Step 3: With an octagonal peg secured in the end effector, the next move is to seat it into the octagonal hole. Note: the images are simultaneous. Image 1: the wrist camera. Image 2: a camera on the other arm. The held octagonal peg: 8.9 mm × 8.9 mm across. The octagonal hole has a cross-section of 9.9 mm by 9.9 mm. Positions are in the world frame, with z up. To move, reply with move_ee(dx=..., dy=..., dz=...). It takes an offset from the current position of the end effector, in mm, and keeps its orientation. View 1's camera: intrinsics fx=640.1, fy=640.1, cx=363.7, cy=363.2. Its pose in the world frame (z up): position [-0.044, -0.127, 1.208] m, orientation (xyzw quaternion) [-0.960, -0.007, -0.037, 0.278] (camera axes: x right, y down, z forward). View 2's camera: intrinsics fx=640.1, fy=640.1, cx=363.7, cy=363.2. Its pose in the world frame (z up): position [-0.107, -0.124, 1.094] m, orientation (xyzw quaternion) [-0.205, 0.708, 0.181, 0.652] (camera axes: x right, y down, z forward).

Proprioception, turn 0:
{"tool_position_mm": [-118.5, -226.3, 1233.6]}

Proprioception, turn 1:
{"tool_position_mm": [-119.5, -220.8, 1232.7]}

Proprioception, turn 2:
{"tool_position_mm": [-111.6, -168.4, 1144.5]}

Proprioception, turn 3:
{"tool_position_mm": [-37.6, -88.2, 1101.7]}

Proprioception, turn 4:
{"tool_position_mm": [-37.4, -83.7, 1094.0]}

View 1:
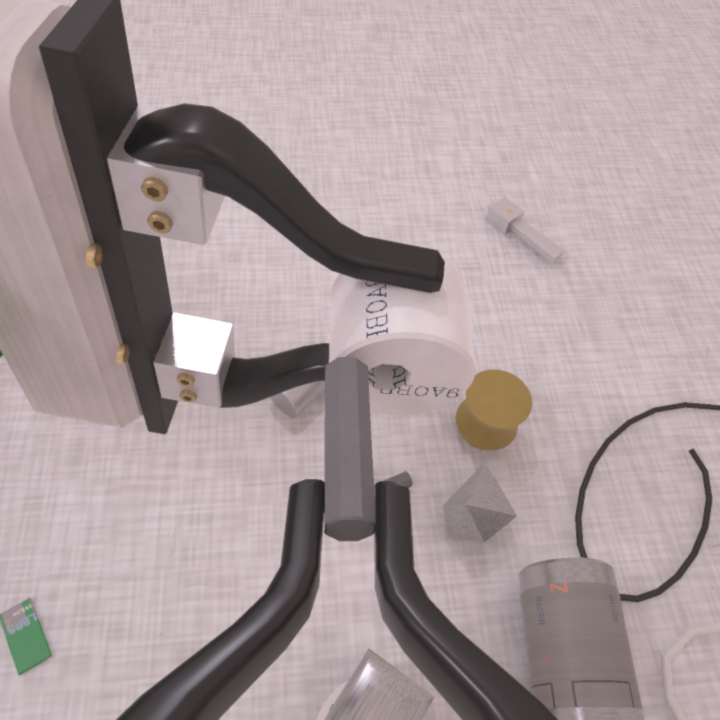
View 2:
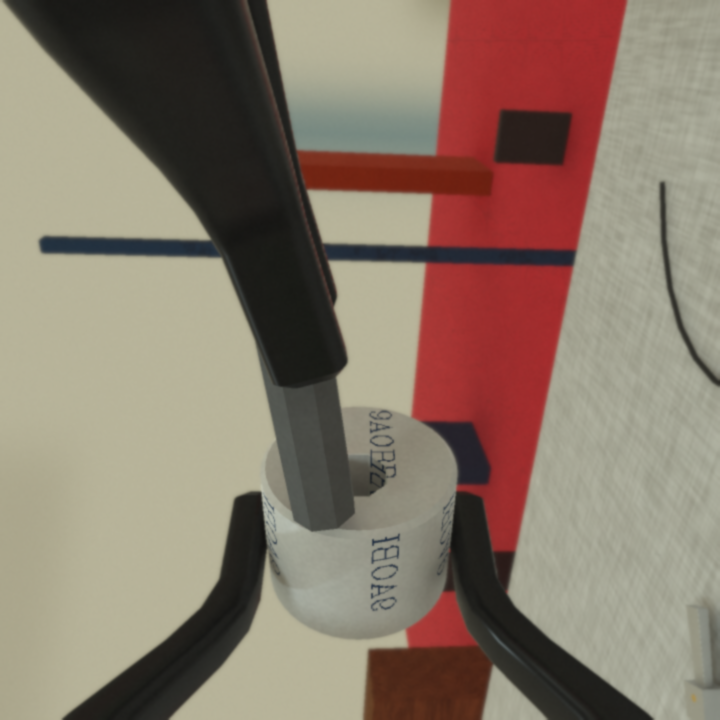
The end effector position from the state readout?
[-37.4, -83.7, 1094.0]

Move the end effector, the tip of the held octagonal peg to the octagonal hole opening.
move_ee(dx=9.5, dy=1.5, dz=-5.2)

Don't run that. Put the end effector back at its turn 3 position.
move_ee(dx=-0.2, dy=-4.5, dz=7.7)
